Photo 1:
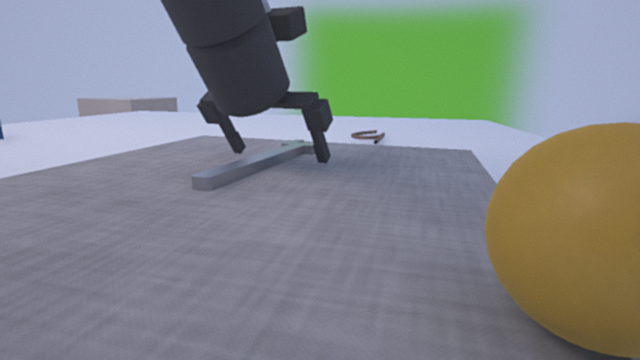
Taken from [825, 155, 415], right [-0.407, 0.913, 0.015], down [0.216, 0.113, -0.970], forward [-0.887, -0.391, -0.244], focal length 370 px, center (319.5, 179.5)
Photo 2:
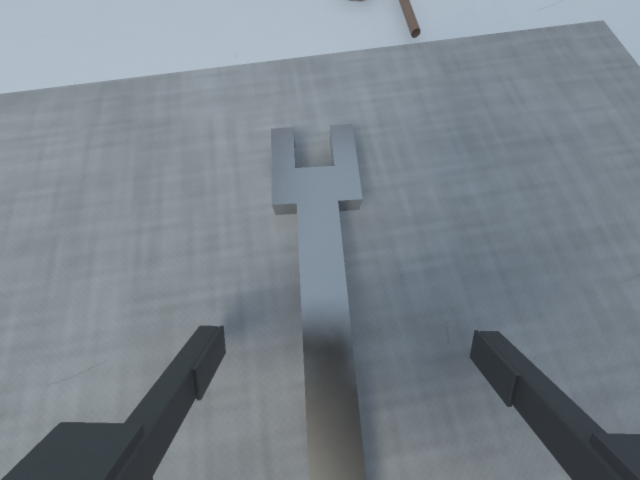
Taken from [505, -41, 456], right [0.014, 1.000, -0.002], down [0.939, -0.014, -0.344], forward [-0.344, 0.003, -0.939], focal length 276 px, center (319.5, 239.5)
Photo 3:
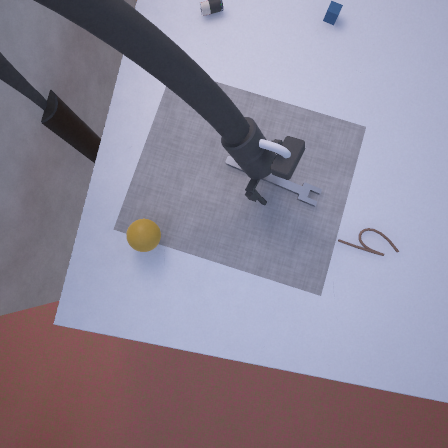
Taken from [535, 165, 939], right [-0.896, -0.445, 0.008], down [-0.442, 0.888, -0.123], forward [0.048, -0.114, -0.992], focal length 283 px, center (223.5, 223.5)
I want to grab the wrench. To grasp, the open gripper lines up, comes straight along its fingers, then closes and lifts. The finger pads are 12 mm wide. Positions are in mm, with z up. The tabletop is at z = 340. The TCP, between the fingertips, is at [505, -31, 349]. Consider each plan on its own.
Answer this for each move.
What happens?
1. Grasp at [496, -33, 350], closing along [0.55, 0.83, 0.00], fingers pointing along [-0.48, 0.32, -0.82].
It slips out of the fingers as they lift.
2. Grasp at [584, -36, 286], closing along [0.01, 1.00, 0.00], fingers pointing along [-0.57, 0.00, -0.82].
A finger hits the table on the way in.
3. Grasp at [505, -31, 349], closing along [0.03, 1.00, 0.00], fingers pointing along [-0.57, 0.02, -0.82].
It's held firmly, and lifts cleanly.
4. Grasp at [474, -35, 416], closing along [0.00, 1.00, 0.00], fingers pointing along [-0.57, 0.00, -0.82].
The fingers miss it, and close on air.
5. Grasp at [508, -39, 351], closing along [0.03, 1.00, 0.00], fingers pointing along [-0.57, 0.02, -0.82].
It's held firmly, and lifts cleanly.
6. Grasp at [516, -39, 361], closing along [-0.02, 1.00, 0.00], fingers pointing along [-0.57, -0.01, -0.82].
The fingers miss it, and close on air.
